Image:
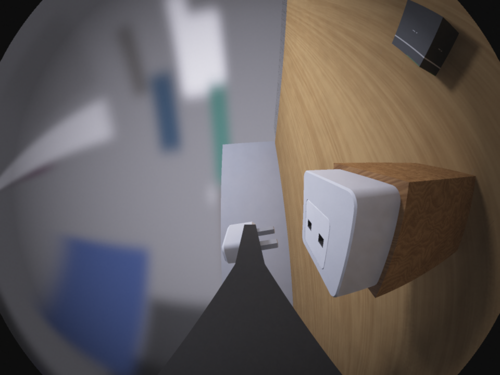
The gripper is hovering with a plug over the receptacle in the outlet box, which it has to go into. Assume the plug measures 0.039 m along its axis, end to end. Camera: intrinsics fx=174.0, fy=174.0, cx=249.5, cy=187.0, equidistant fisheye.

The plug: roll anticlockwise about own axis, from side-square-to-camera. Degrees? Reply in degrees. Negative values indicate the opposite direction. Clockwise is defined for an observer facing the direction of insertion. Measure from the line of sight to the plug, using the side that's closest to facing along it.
-29
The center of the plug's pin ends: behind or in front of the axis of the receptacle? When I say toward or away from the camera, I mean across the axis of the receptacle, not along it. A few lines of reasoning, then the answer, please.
Leading end at [275, 235], receptacle at [314, 232]
Gap along the axis ≈ 22.3 mm
Pushed straight in, it lands at [303, 232]
Its miss has a component of 10.8 px away from the viewer
Scale that way ≈ 0.41 px/mm
Offset = 10.8 / 0.41 = 26.3 mm
Answer: Behind
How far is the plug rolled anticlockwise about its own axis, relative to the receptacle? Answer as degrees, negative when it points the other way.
+1
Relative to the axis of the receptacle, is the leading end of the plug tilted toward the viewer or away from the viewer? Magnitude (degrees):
4° toward
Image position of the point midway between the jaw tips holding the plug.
[250, 238]
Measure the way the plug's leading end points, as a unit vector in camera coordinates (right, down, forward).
[0.98, -0.17, -0.05]
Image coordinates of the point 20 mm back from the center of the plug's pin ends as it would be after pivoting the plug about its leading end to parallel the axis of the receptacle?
[249, 237]
